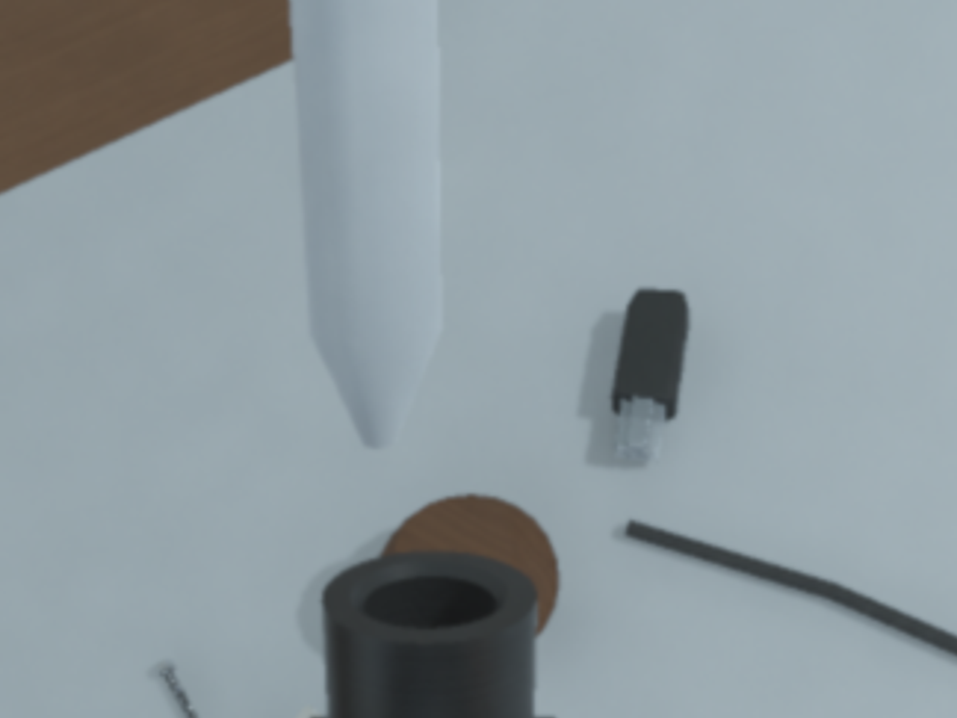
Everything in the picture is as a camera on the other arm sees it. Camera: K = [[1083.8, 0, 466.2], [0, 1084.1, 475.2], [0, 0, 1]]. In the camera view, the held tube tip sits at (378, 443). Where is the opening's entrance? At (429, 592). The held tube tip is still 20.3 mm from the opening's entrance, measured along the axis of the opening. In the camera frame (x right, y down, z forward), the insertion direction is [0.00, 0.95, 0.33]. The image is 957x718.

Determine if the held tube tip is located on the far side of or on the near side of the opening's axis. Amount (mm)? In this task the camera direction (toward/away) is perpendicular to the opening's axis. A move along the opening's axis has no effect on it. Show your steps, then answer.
Tip at (378, 443), opening at (429, 592)
Gap along the axis ≈ 20.3 mm
Pushed straight in, it lands at (383, 614)
Its miss has a component of 20.5 px to the near side
Scale that way ≈ 3.77 px/mm
Offset = 20.5 / 3.77 = 5.4 mm
So: 5.4 mm to the near side
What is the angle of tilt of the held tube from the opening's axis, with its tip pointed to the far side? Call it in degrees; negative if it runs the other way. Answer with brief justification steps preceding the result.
If it were straight, the held tube would be seen about 73° from end-on
It's seen about 73° from end-on
Its back end leans 73 - 73 = 0°
So: 0
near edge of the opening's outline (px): (431, 623)
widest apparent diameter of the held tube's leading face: 32 px
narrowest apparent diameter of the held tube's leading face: 9 px
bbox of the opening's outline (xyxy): [362, 565, 496, 622]
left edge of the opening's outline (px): (362, 594)
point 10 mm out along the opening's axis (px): (428, 513)
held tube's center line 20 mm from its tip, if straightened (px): (373, 255)
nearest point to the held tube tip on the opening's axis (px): (427, 428)
